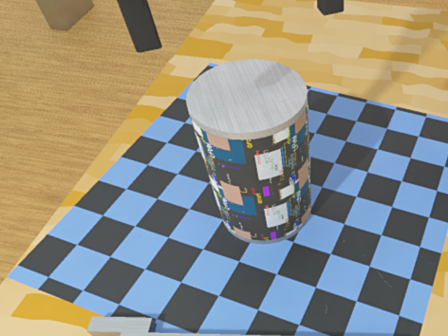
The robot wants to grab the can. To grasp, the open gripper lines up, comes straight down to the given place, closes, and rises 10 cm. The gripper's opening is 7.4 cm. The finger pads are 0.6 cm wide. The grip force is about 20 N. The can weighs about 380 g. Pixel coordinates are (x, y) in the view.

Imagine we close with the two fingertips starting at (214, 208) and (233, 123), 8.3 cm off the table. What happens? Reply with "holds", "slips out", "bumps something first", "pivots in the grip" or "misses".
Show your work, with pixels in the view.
Way in: a finger hits the can at (220, 88).
Answer: bumps something first
